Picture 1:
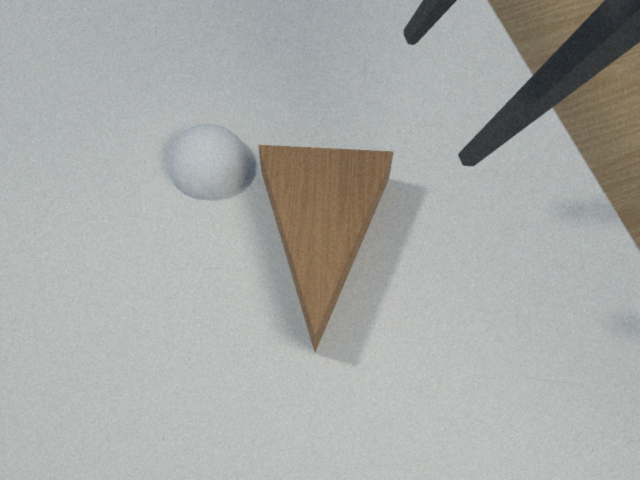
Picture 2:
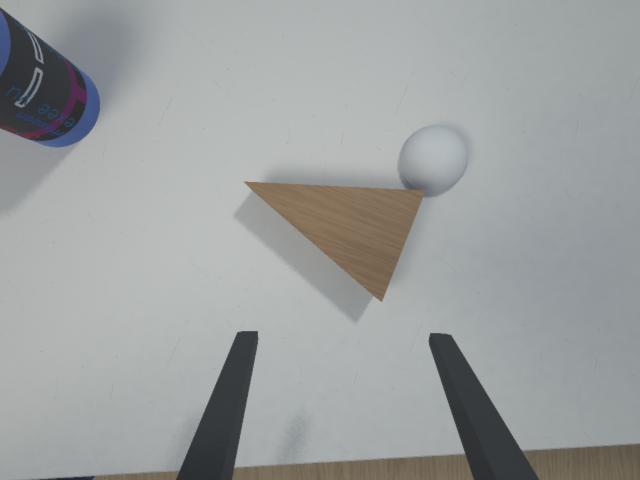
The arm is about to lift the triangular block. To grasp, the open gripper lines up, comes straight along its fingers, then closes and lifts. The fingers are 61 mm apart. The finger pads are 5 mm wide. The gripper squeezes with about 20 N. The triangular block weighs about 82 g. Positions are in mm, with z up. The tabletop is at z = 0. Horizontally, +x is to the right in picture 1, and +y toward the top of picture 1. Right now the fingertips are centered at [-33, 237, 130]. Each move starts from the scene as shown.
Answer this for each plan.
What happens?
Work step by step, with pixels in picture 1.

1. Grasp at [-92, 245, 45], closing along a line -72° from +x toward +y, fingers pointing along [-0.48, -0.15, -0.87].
Open fingertips: [288, 130] and [323, 225]
Their height above the table: 45 mm
Way in: clear.
Between the pads: nothing. They close 13 mm short of it.
Answer: The fingers miss it, and close on air.

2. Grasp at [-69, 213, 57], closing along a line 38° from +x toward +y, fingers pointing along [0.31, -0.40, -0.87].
Open fingertips: [301, 254] and [395, 188]
Their height above the table: 57 mm
Way in: clear.
Between the pads: nothing. They close 27 mm short of it.
Answer: The fingers miss it, and close on air.
